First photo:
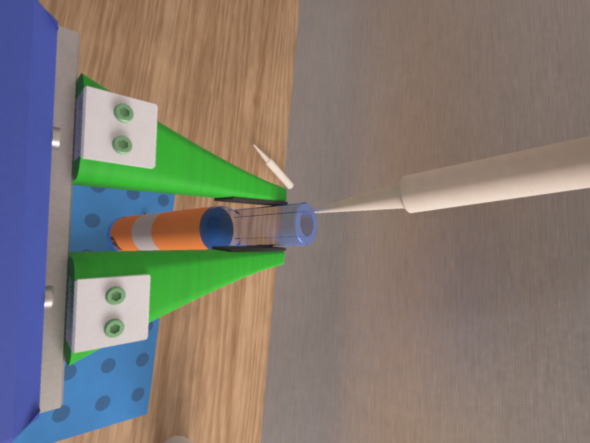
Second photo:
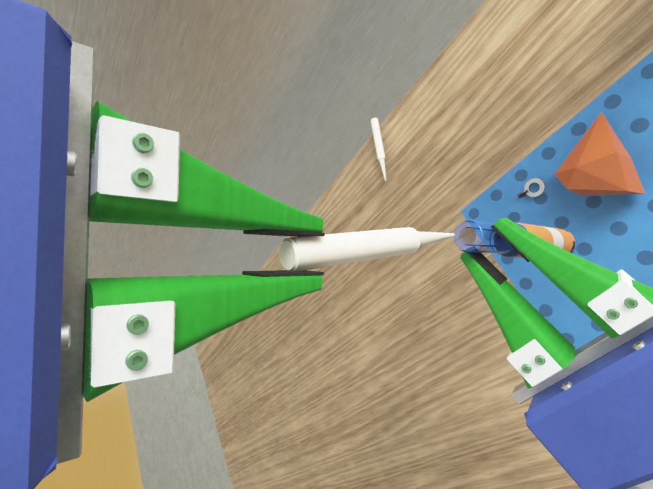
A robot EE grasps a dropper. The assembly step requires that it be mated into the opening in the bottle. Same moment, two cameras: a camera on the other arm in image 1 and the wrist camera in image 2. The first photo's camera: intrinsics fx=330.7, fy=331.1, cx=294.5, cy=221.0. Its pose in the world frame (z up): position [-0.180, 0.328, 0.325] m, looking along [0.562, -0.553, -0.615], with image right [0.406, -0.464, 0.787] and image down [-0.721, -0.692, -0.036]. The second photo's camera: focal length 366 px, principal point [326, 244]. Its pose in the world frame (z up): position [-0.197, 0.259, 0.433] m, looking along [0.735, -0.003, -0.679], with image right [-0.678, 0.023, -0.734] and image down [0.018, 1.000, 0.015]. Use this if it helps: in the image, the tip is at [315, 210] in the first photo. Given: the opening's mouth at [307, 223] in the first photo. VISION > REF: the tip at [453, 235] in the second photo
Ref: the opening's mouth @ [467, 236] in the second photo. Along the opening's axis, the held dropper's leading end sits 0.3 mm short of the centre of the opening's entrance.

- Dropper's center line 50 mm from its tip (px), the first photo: [449, 187]
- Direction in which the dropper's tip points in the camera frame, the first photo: [-0.78, 0.12, 0.62]
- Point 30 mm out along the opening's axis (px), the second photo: [432, 233]
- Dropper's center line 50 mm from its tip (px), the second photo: [391, 242]
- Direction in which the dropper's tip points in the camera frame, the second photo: [0.77, -0.08, 0.63]
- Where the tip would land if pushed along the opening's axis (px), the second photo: [453, 235]
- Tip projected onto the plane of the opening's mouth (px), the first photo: [314, 210]
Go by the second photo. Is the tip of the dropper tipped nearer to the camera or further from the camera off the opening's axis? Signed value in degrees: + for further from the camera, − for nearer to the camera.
1.5
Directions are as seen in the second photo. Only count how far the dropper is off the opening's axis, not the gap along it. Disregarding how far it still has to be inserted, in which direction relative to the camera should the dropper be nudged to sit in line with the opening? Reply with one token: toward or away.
toward
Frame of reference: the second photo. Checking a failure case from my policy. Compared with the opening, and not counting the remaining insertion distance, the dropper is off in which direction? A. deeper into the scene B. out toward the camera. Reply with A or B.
A
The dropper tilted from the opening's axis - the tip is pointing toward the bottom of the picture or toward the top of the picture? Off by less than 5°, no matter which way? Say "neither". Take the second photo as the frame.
Up
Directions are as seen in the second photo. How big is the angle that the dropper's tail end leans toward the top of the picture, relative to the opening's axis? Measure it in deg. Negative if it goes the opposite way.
-6.4
